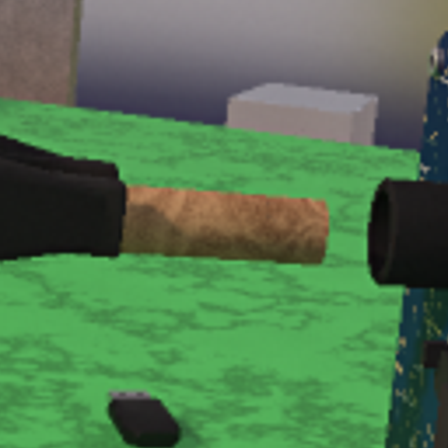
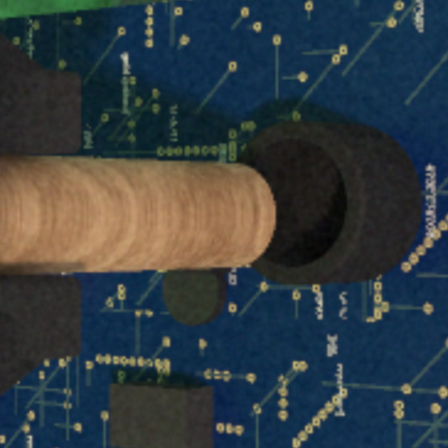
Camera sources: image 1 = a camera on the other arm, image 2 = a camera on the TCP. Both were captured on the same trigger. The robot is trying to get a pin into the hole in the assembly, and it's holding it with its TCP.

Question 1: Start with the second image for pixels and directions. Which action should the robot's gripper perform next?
Move the pin 0.001 m toward the top of the picture. Then push it straight in.
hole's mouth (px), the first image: (379, 231)
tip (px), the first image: (321, 232)
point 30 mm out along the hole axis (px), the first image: (180, 217)
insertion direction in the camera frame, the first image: [0.95, 0.06, 0.30]
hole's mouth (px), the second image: (291, 202)
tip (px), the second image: (232, 215)
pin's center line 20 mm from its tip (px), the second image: (99, 214)
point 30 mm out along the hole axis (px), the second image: (99, 201)
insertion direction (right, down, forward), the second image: [0.68, 0.00, 0.73]
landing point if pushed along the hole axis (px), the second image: (286, 215)
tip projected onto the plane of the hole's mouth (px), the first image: (381, 237)
